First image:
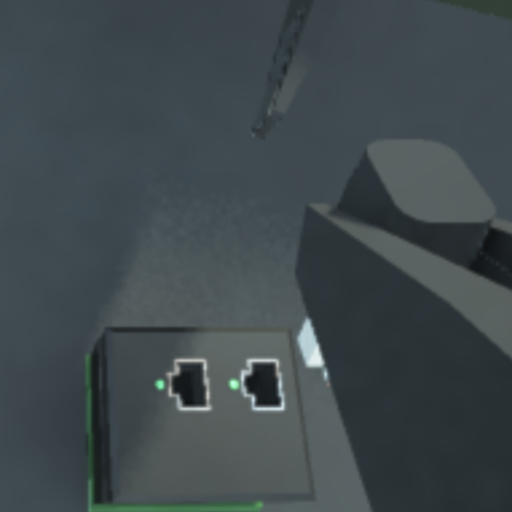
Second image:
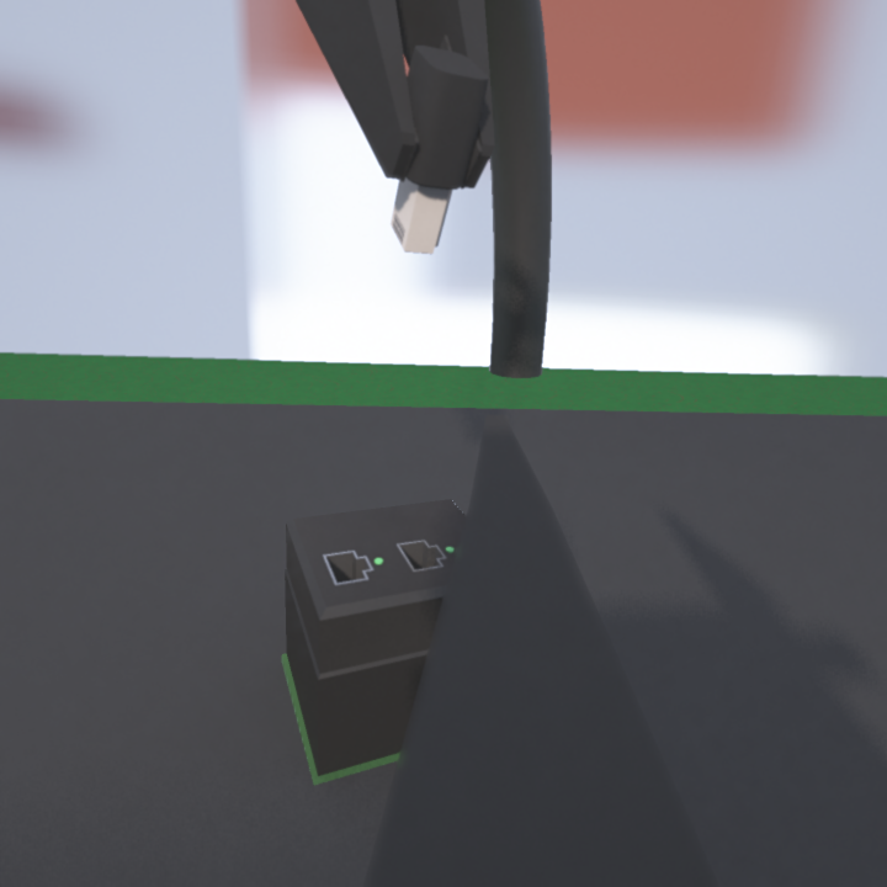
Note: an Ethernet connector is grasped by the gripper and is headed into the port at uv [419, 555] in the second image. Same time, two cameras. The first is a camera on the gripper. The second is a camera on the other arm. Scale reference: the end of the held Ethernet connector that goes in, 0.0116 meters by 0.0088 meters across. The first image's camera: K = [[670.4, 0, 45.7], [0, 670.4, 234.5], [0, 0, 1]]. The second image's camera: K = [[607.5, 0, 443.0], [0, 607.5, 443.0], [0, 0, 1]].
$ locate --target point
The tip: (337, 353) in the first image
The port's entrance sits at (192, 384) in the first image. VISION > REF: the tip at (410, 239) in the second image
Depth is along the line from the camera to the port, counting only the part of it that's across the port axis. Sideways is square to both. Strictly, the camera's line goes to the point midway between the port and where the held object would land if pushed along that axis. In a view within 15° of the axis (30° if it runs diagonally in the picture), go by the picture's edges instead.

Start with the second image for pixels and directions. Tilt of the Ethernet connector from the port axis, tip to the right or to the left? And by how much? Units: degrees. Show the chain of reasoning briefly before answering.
Tip at (410, 239)
30 mm back along its center line: (445, 90)
If it were straight, that would be at (419, 81)
The difference has a component of 26.1 px to the right
At about 5.23 px/mm, that's 26.1 / 5.23 = 5.0 mm
Its rear end leans asin(5.0 / 30) = 10° that way, so its tip points to the left
Answer: left, 10 deg
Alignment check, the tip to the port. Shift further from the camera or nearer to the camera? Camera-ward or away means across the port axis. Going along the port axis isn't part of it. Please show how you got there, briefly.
The second image: tip at (410, 239), port at (419, 555)
The first image: tip at (337, 353), port at (192, 384)
Let g be the gap along the axis, d the offset away from the second image's camera, and s the offset to the right in the second image
s ≈ -6.8 mm
In the second image it looks 67.2 mm out along the axis: 0.84 g + 0.54 d + 0.01 s = 67.2
In the first image it looks 20.8 mm out along the axis: 0.27 g - 0.78 d - 0.56 s = 20.8
Solving: g = 77.0 mm, d = 4.9 mm
Answer: nearer
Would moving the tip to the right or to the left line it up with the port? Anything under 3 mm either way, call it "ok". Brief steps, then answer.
Tip at (410, 239), port at (419, 555)
Gap along the axis ≈ 76.5 mm
Pushed straight in, it lands at (394, 543)
Its miss has a component of 26.2 px to the left
Scale that way ≈ 3.84 px/mm
Offset = 26.2 / 3.84 = 6.8 mm
Answer: right
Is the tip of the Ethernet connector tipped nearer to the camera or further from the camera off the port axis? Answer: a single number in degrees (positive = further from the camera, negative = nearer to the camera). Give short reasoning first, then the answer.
If it were straight, the Ethernet connector would be seen about 86° from end-on
It's seen about 64° from end-on
Its rear end leans 86 - 64 = 22° nearer to the camera, so its tip points further from the camera
Answer: 22
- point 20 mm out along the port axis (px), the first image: (211, 371)
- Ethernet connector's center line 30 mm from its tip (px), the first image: (412, 207)
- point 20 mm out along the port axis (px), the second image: (424, 485)
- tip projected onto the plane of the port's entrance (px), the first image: (211, 412)
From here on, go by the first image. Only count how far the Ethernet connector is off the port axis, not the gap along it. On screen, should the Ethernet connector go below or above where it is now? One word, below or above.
above
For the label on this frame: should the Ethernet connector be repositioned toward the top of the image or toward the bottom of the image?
Top
